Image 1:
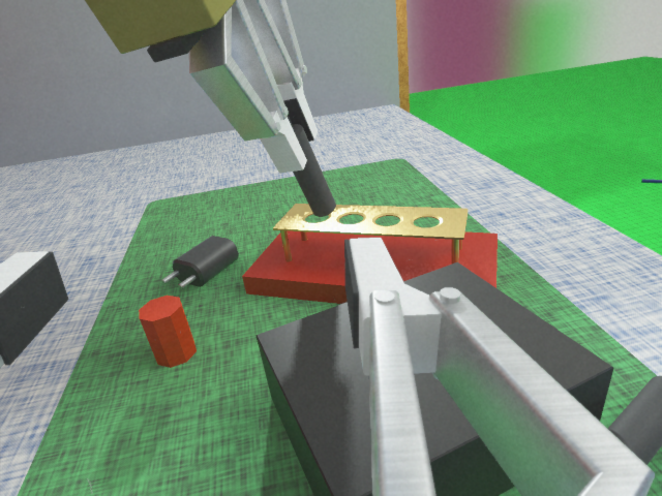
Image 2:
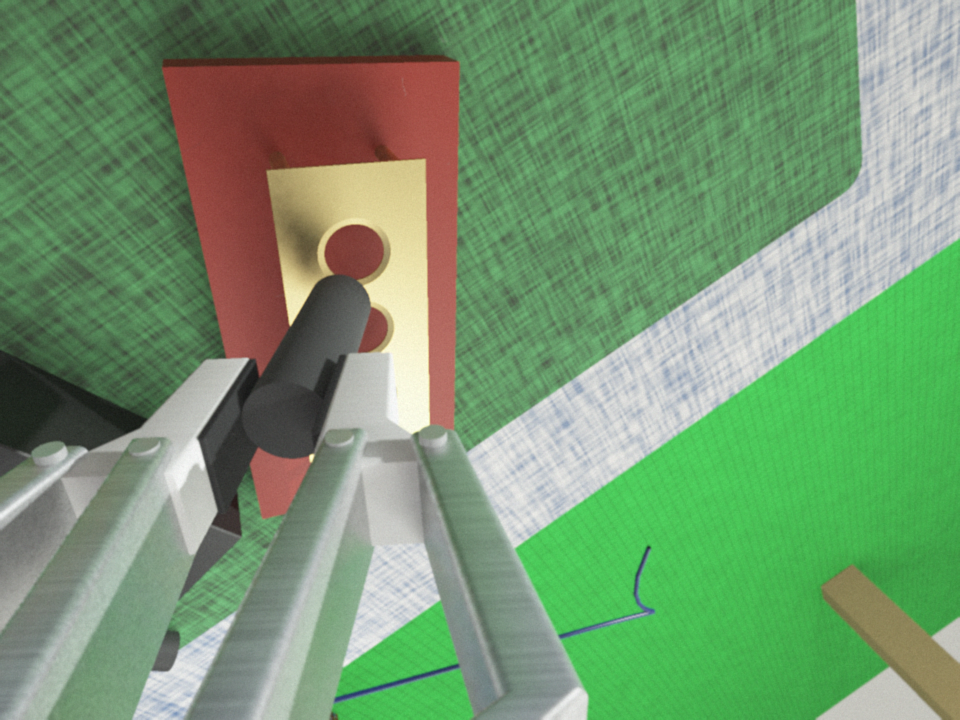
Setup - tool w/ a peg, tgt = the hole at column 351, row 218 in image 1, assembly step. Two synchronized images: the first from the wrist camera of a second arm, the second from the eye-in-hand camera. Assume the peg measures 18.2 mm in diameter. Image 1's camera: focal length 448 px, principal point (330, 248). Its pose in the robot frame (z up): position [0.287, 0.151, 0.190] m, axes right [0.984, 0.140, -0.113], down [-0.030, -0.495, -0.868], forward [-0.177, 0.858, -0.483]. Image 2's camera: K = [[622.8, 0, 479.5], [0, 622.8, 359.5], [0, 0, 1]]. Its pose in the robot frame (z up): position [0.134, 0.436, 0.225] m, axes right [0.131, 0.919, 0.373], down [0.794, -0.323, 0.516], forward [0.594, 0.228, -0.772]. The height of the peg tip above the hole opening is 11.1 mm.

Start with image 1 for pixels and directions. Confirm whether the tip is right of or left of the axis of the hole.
Left
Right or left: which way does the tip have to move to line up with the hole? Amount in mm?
18.9 mm right
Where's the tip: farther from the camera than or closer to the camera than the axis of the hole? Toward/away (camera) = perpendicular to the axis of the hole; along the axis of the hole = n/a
Closer
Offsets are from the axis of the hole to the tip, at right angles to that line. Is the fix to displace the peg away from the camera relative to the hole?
Yes
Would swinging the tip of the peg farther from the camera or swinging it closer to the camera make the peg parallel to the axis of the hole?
Closer
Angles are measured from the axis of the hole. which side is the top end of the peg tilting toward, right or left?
left
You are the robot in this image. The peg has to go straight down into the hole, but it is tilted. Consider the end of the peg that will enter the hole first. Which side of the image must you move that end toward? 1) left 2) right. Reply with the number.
1
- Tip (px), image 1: (324, 208)
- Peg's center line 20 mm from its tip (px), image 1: (314, 187)
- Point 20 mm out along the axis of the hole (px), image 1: (348, 193)
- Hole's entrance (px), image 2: (361, 331)
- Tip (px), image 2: (340, 303)
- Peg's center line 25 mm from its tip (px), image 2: (325, 337)
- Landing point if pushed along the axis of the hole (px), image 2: (333, 287)
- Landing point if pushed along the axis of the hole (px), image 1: (326, 221)
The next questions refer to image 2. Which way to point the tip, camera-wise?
Toward the camera.
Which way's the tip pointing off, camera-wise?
Away from the camera.
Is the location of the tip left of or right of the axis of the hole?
Left
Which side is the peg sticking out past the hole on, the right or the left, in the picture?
left
